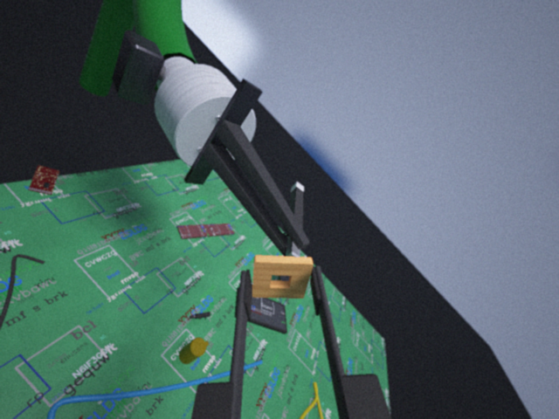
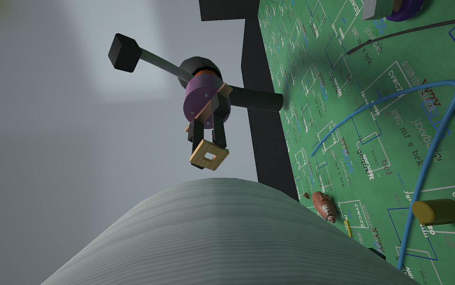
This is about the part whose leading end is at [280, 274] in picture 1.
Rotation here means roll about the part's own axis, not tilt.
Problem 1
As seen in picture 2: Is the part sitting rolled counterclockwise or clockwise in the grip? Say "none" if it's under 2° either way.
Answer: Counterclockwise

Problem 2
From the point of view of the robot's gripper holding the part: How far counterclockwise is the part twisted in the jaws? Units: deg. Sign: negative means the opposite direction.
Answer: -8.3

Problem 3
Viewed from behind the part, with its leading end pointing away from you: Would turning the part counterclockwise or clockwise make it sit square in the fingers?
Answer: Counterclockwise

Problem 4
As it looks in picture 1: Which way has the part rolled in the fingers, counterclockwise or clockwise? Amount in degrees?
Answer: Clockwise, 8.3°
